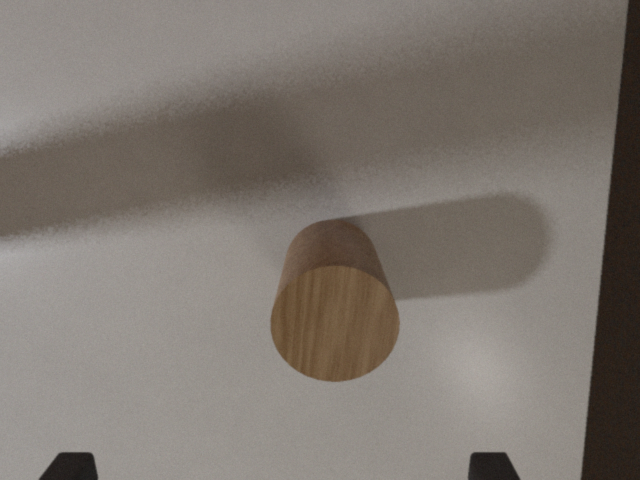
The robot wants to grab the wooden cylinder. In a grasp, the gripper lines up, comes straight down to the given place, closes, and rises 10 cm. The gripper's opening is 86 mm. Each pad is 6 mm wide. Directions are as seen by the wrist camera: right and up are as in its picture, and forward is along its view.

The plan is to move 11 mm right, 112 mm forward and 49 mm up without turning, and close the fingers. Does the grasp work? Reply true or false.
false
